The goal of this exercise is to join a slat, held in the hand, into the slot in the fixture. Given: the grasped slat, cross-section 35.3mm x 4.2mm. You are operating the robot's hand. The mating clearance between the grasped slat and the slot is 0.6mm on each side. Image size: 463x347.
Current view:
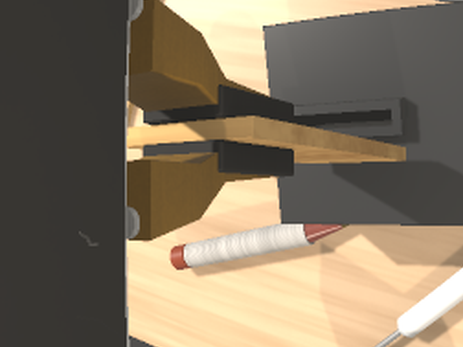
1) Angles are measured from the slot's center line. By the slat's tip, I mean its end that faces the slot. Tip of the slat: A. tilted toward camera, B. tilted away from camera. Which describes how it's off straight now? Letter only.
A

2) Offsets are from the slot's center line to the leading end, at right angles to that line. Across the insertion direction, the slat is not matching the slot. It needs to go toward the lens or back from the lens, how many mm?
Back from the lens, 3 mm.

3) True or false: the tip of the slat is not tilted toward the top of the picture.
True

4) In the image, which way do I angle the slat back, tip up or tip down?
Tip up

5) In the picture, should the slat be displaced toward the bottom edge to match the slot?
No

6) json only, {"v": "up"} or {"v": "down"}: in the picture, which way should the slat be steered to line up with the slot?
{"v": "up"}

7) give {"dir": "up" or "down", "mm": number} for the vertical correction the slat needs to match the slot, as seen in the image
{"dir": "up", "mm": 13}
